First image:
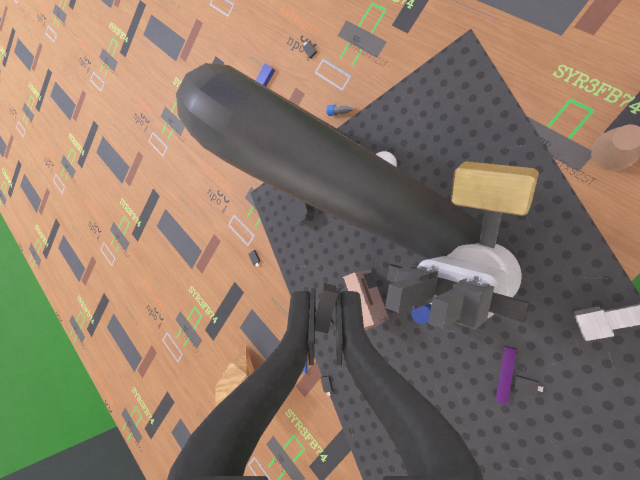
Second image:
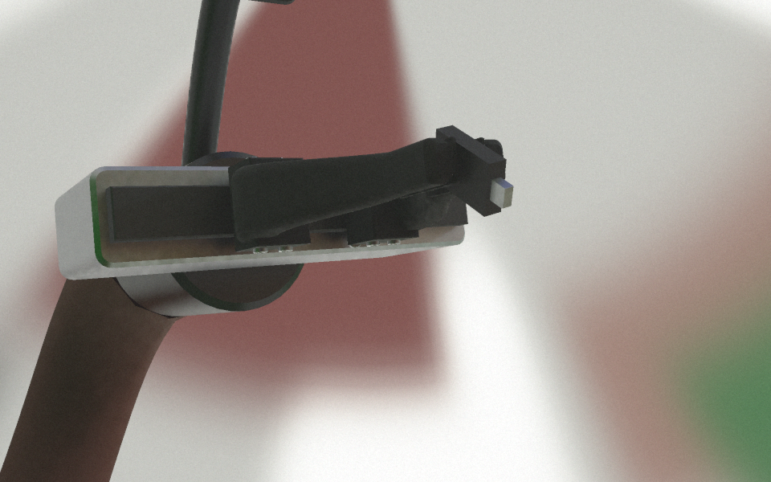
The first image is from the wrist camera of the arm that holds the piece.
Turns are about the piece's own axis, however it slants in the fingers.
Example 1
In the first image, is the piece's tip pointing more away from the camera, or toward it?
away
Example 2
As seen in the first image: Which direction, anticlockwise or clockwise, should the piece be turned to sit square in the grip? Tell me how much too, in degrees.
anticlockwise, 13.6°
